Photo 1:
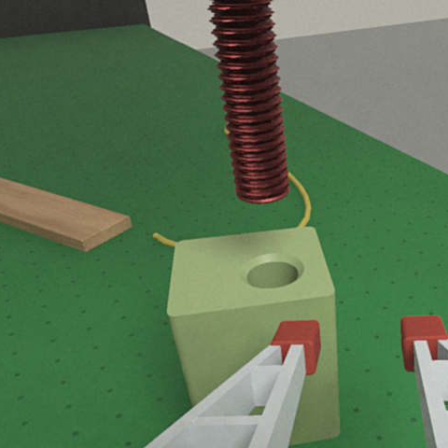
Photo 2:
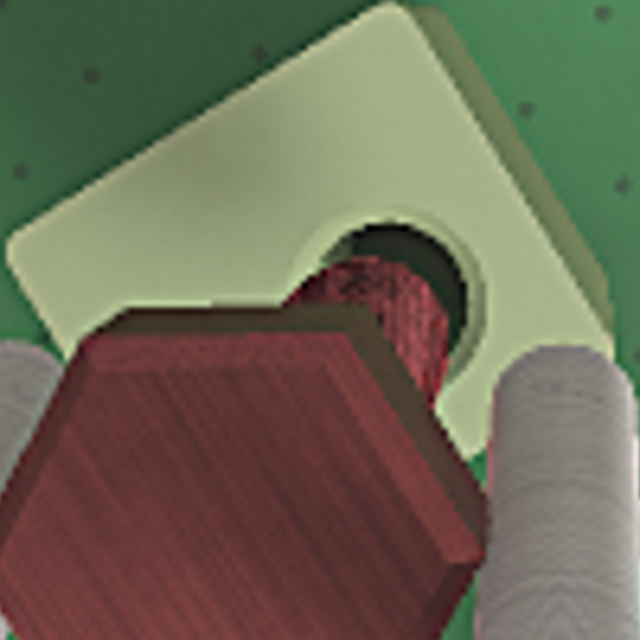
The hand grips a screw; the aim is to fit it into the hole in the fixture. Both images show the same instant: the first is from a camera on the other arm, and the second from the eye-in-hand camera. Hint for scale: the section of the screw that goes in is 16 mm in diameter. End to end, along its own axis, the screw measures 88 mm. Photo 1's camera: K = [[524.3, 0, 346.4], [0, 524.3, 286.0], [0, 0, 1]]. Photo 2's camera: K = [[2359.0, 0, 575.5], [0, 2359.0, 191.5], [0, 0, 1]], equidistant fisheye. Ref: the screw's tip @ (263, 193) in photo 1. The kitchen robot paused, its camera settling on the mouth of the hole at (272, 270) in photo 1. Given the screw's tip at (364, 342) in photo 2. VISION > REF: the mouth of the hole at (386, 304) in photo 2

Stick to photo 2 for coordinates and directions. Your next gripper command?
It's lined up and straight, so guide it straight in.
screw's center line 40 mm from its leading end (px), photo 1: (245, 43)
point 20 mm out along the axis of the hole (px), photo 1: (265, 213)
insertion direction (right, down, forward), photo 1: [0.02, 0.82, 0.57]
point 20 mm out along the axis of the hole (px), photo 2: (369, 330)
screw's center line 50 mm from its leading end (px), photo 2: (299, 442)
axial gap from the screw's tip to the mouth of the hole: 26.8 mm
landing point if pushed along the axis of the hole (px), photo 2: (388, 306)
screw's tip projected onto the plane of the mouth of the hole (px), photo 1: (272, 270)
